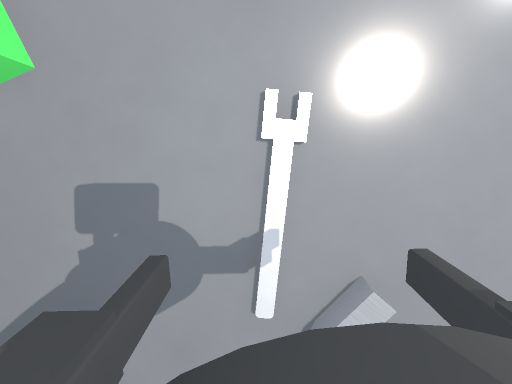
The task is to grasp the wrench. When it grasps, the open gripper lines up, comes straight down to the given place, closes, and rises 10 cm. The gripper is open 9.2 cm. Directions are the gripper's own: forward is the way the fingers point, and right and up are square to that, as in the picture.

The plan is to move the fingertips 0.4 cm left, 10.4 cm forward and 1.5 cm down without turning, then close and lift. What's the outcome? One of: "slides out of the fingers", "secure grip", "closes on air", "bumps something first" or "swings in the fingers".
closes on air

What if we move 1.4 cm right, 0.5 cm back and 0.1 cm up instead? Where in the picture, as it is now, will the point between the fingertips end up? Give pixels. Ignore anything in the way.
(326, 271)

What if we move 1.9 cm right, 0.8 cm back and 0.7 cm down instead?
(340, 295)

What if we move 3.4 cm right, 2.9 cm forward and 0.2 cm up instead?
(349, 235)

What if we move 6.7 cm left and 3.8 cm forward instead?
(152, 238)

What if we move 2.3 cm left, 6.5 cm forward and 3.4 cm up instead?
(237, 166)

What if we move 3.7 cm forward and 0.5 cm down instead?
(280, 244)

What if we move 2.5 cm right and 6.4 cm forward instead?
(316, 219)

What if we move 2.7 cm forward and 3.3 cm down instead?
(282, 304)
